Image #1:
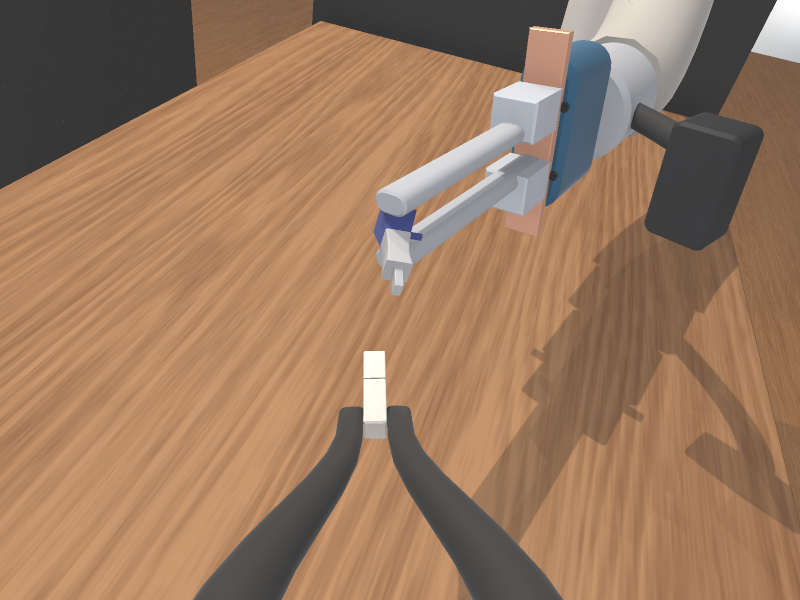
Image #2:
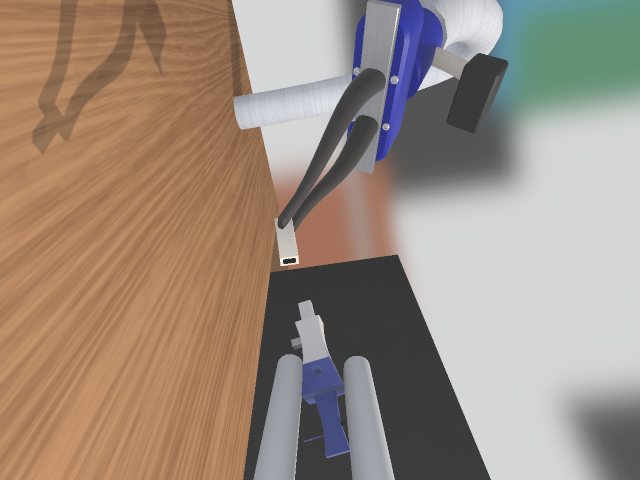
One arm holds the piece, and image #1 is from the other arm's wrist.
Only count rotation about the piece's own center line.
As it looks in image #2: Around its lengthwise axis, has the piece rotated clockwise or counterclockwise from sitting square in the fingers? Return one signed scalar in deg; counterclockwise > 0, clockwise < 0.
13

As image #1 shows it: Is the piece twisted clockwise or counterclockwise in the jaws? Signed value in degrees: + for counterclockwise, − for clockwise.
-13
